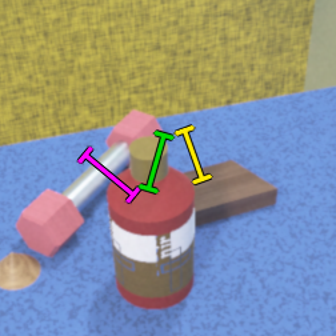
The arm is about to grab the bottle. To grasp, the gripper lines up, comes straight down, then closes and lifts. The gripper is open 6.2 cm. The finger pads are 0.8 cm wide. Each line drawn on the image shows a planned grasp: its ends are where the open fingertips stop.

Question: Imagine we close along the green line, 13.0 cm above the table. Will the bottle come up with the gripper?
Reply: Yes.
